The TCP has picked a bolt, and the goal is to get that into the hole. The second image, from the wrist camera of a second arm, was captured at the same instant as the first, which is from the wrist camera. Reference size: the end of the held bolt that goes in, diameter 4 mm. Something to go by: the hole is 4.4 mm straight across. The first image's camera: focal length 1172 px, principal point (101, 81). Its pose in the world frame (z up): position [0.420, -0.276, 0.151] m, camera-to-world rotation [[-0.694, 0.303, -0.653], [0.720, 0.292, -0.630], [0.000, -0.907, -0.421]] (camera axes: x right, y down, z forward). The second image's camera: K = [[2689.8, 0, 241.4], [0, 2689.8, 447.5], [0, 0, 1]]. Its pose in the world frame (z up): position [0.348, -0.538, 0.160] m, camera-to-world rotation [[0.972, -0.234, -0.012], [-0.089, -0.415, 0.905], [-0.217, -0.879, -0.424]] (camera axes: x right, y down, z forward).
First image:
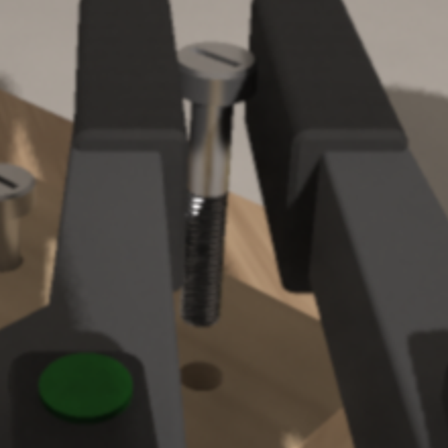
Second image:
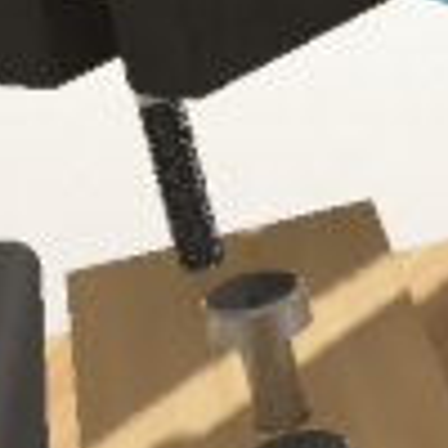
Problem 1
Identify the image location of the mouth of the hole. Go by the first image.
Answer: (200, 376)

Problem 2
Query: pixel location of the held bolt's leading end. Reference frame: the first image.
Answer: (199, 316)

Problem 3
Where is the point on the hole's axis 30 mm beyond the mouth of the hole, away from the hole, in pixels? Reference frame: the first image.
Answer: (213, 91)

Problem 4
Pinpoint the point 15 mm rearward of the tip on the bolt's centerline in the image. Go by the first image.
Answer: (207, 182)

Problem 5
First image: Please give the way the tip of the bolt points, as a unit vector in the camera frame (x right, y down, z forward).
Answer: [-0.01, 0.91, 0.42]

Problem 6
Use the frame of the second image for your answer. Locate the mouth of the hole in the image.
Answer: (247, 281)

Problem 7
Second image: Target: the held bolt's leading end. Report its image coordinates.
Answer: (202, 264)

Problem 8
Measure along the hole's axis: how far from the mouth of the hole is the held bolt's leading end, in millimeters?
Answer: 3.6 mm

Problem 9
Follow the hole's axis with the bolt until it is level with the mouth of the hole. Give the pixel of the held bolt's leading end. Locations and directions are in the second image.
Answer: (211, 304)

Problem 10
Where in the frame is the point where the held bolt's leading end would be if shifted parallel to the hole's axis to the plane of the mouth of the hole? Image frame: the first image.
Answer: (198, 346)

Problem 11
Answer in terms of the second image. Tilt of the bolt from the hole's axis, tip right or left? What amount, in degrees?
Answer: 1° right

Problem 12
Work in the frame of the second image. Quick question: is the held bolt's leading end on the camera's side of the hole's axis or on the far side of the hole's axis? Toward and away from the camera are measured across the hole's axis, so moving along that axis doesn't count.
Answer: Camera's side

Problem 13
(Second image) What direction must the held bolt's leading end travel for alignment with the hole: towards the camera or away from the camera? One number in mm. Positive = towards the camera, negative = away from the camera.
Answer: -3.0

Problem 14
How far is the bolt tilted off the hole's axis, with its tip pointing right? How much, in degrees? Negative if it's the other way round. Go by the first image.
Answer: -1

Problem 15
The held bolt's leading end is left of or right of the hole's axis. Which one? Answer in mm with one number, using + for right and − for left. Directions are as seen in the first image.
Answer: -0.4

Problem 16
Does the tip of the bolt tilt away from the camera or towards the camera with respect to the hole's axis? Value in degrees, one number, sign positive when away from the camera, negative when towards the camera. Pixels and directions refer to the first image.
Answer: 0
